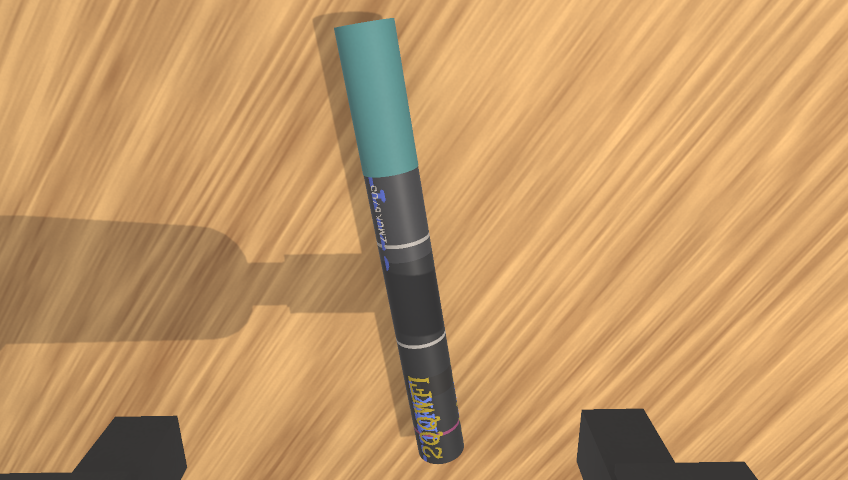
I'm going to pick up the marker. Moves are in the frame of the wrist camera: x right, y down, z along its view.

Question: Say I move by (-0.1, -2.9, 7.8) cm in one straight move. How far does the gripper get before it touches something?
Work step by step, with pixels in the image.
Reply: Path of the gripper's tip: (381, 433) to (395, 274)
Height above the table: 7.1 cm to -1.3 cm
After 7.2 cm, a finger hits the table at (260, 277).
Answer: About 7.2 cm

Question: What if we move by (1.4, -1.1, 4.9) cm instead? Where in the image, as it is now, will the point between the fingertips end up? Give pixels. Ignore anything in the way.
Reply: (439, 341)

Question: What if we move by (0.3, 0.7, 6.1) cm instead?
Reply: (405, 390)

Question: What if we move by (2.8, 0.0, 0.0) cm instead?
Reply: (514, 433)

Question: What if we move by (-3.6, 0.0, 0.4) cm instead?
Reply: (217, 428)
